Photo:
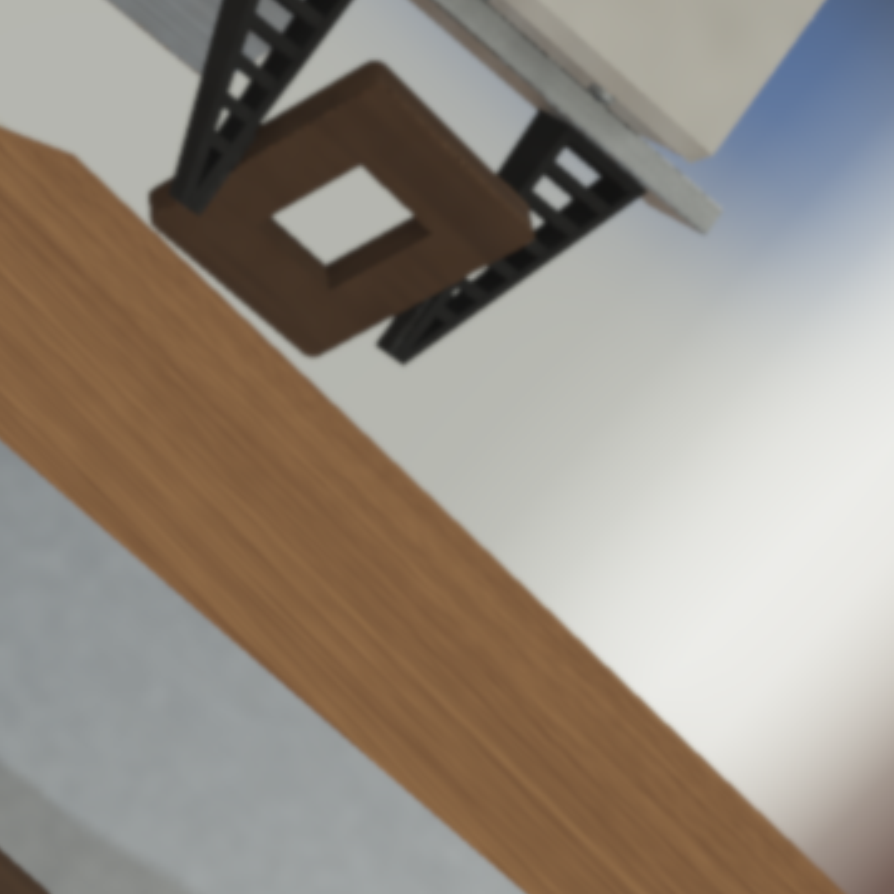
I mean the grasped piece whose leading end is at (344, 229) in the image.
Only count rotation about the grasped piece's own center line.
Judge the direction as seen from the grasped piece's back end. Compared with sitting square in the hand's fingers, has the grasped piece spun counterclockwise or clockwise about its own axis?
Counterclockwise
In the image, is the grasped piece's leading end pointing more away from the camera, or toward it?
Toward
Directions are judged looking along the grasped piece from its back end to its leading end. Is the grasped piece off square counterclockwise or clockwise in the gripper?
Counterclockwise
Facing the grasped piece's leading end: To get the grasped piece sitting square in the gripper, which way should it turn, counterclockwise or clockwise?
Counterclockwise
